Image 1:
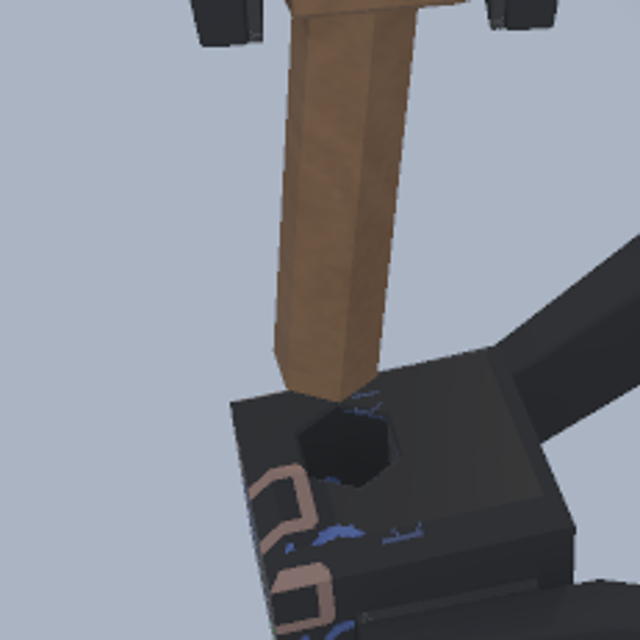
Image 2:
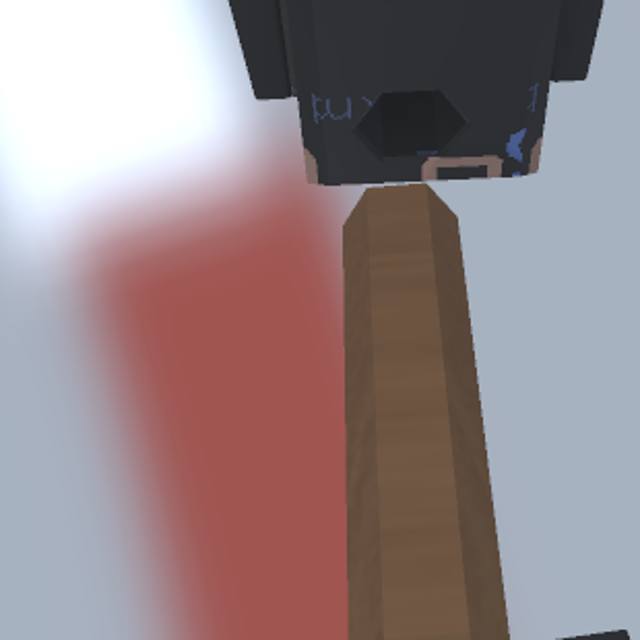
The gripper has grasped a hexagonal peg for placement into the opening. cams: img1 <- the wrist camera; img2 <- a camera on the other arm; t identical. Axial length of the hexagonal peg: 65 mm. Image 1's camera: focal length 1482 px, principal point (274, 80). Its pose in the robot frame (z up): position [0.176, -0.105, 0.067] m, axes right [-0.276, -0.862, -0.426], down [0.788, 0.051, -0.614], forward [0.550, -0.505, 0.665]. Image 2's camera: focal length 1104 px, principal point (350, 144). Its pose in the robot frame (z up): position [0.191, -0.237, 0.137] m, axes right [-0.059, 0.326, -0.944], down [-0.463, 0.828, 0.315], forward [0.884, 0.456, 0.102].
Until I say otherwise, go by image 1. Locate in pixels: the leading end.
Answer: (325, 363)
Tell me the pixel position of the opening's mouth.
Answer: (347, 443)
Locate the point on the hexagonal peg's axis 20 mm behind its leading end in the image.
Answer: (337, 207)
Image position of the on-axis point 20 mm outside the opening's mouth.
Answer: (334, 304)
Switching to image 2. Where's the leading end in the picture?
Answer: (400, 221)
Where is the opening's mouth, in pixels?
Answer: (411, 127)
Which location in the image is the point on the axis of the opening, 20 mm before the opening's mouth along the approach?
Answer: (425, 299)
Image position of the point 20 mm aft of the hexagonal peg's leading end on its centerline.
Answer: (412, 399)
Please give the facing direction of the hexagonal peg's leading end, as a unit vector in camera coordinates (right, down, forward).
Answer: [-0.02, -0.66, 0.75]
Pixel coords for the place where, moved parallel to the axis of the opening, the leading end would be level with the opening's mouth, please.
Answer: (394, 136)
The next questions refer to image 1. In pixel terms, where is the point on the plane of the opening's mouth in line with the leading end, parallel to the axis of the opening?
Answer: (332, 433)
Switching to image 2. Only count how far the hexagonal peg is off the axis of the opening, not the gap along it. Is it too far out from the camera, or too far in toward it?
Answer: Too far out from the camera, 1.2 mm.
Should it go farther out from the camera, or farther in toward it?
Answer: Farther in toward the camera, 1.2 mm.
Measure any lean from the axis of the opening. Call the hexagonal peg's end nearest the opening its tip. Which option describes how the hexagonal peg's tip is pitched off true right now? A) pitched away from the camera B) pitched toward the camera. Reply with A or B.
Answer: A
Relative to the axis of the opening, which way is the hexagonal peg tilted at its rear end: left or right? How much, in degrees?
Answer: 0°
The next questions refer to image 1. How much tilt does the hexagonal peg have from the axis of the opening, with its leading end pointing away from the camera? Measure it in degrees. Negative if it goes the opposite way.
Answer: -1
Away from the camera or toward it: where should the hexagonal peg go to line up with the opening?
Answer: Toward it
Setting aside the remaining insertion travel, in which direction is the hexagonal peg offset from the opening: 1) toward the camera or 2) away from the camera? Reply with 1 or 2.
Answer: 2
